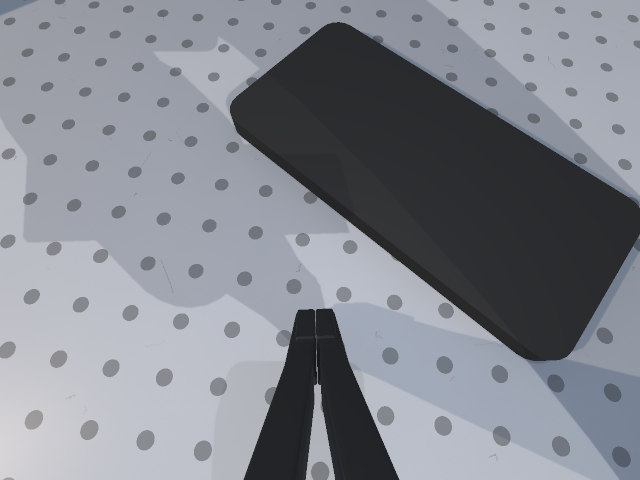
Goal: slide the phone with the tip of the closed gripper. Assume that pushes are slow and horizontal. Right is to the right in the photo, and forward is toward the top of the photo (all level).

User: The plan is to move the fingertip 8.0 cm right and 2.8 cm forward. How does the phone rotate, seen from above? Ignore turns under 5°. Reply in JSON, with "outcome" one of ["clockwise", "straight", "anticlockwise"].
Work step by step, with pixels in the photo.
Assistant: The push goes from (315, 330) to (528, 253).
In the photo, it goes mostly right.
The center of mass is at (420, 164).
The push's line passes below the center of mass.
Pushing right, below the center of mass, turns it counterclockwise.
Answer: {"outcome": "anticlockwise"}

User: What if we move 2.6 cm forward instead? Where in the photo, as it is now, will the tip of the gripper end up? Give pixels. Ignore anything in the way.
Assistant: (316, 257)
